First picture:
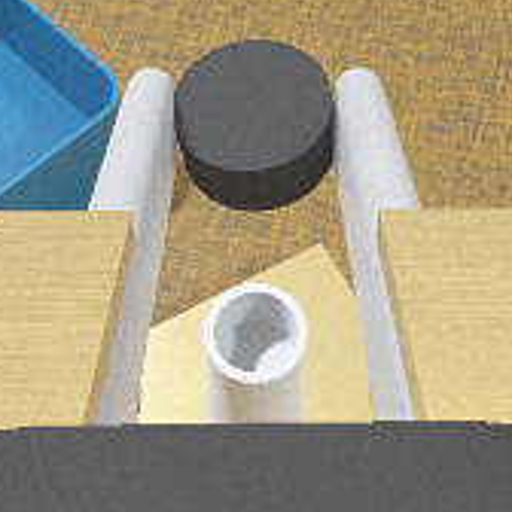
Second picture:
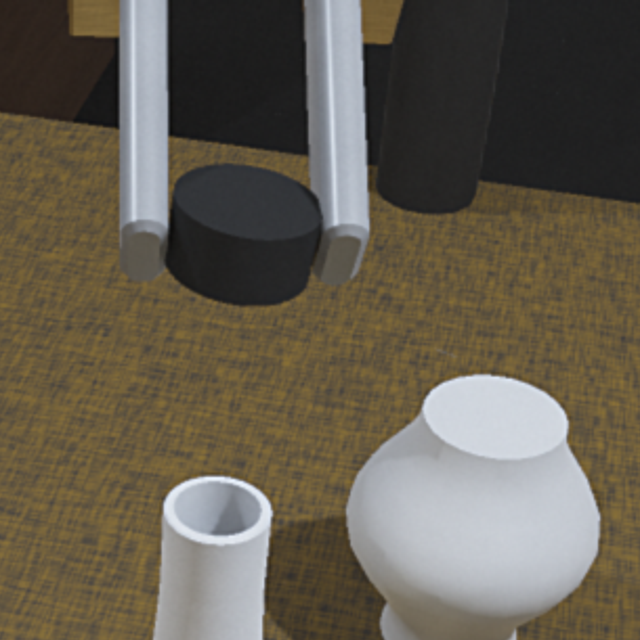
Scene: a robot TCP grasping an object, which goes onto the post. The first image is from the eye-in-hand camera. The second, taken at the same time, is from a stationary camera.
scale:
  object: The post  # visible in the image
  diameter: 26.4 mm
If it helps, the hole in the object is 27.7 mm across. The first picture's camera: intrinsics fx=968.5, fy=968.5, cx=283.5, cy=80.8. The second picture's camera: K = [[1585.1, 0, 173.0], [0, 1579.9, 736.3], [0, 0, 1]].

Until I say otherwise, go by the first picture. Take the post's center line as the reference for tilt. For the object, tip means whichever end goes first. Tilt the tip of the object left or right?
Left

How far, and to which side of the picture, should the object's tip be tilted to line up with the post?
6° to the left

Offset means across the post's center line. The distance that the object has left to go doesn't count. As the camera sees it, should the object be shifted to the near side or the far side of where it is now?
the near side

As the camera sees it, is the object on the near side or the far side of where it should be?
the far side

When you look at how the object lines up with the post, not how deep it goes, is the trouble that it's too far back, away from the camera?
Yes
